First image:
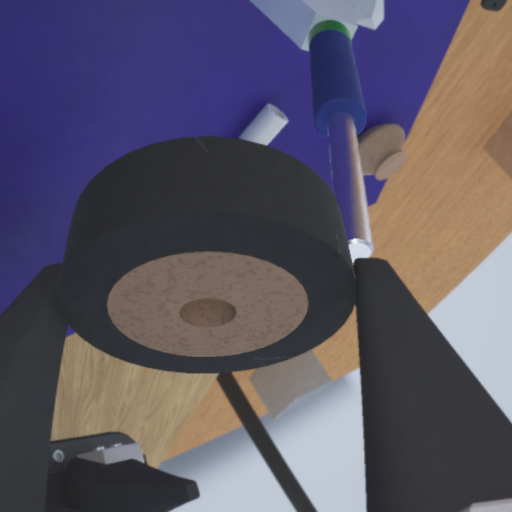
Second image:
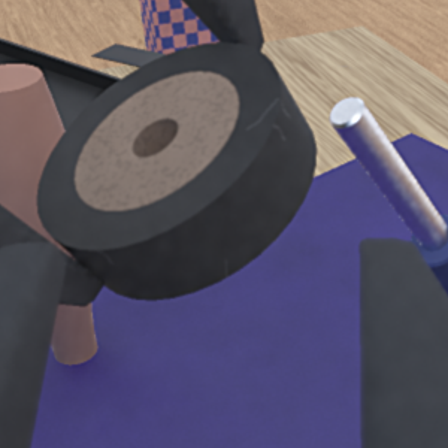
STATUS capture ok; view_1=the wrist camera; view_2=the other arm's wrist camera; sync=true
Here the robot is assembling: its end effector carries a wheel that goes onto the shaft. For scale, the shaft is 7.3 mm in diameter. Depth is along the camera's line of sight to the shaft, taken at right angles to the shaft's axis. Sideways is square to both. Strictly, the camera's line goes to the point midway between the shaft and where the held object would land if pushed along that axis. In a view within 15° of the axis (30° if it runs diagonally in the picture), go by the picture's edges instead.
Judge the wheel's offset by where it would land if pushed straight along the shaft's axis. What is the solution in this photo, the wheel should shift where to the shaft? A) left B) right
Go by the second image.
B

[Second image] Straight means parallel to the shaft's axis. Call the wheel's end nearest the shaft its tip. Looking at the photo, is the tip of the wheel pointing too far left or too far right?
It's pointing too far left.

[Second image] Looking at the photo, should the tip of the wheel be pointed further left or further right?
It should be pointed further right.

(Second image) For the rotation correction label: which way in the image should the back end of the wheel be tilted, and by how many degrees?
Left, 6.4°
